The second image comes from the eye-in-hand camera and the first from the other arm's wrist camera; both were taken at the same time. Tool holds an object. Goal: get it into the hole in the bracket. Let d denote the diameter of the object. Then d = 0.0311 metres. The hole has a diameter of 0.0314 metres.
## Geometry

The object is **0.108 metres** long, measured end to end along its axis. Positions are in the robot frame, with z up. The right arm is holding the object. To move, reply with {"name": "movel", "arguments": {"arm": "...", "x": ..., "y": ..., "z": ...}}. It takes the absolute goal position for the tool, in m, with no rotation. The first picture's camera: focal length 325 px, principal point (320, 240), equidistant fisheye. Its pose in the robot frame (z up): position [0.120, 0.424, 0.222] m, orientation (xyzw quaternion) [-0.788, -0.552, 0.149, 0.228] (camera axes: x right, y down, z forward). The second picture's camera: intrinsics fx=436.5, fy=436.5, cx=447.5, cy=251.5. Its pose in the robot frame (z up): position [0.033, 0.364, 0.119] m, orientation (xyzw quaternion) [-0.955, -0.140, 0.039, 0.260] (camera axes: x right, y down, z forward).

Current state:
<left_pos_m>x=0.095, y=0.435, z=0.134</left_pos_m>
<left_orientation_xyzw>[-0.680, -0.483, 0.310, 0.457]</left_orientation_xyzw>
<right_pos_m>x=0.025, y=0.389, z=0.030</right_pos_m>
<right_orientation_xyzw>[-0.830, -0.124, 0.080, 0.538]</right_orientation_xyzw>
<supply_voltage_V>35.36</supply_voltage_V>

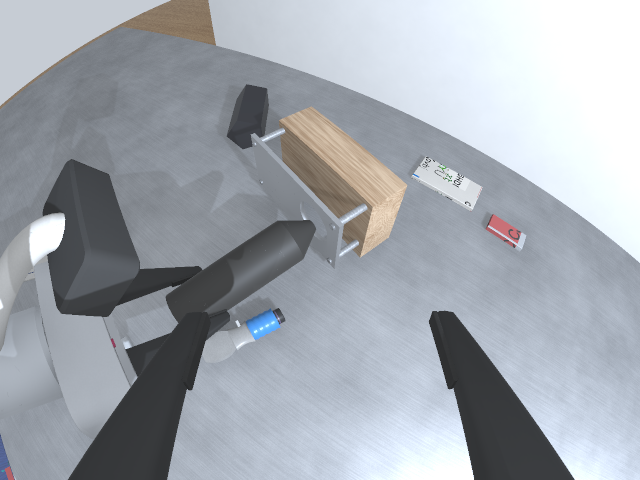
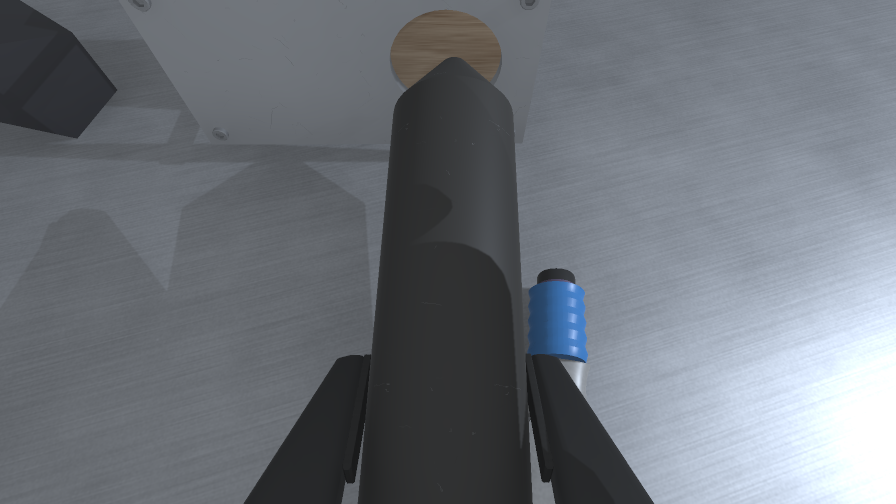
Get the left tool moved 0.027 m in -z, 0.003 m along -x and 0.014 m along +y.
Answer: {"name": "movel", "arguments": {"arm": "left", "x": 0.092, "y": 0.449, "z": 0.107}}
